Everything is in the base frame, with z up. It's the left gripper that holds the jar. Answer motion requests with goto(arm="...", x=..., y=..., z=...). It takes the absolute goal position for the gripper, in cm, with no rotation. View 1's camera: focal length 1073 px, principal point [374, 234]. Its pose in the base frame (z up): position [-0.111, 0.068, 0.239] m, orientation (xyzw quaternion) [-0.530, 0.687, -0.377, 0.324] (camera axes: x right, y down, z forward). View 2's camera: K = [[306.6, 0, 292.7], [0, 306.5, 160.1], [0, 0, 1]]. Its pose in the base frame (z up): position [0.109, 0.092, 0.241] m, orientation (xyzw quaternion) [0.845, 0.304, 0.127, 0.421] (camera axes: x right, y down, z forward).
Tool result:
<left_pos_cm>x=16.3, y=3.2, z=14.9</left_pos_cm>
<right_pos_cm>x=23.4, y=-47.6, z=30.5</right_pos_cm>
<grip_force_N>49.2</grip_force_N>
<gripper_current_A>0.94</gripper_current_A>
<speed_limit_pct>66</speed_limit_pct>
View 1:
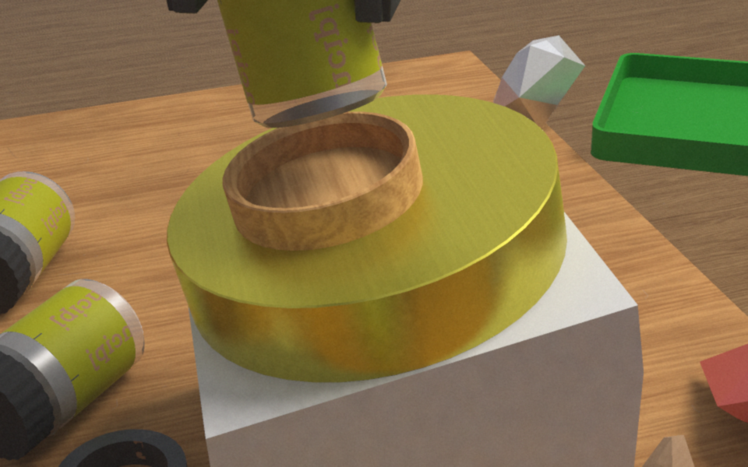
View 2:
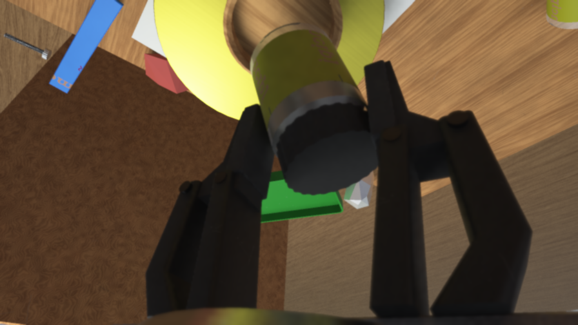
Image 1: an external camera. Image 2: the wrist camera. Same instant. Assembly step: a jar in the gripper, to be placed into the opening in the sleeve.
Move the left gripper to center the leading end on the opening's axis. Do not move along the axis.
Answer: goto(arm="left", x=15.5, y=3.7, z=14.8)
